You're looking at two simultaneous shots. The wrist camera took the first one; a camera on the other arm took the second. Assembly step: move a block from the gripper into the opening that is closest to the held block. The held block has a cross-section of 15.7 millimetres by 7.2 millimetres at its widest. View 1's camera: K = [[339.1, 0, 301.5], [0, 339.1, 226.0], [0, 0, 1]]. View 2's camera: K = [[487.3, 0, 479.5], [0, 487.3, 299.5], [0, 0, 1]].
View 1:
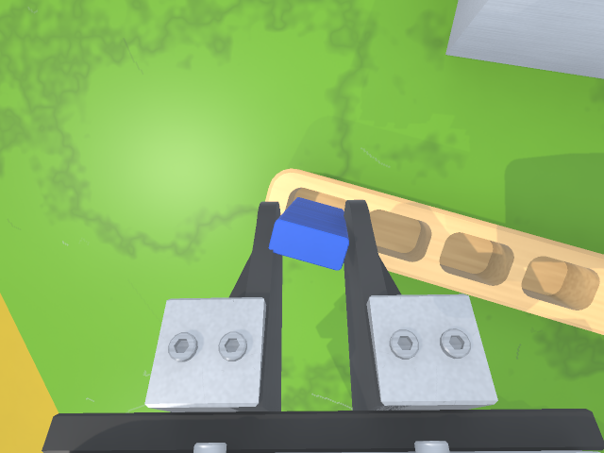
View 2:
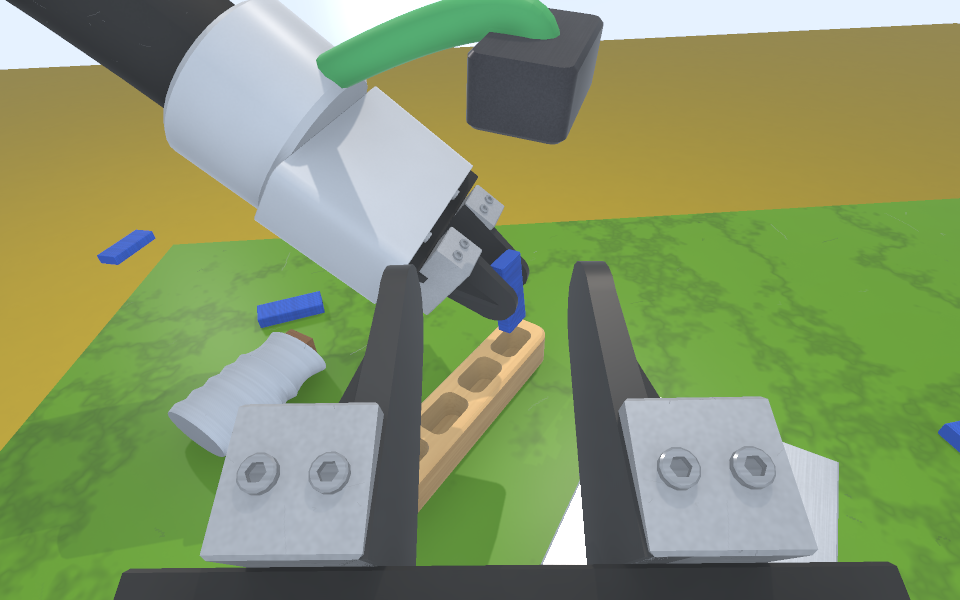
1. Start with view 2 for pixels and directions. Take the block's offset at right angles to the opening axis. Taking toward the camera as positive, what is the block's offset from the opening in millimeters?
1.0 mm

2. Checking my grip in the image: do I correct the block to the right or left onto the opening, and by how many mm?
Left, 0.6 mm

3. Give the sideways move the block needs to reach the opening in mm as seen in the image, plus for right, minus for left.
-0.6 mm

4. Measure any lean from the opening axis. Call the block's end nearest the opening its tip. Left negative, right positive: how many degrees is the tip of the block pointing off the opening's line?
5°

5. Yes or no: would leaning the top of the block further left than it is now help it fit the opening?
no

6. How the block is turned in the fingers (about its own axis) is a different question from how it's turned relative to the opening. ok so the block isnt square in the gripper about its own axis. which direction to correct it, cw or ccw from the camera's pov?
ccw

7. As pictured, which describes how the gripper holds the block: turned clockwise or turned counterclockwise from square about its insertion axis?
It's held turned clockwise from square.

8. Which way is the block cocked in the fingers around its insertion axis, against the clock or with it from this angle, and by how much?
With the clock, 16°
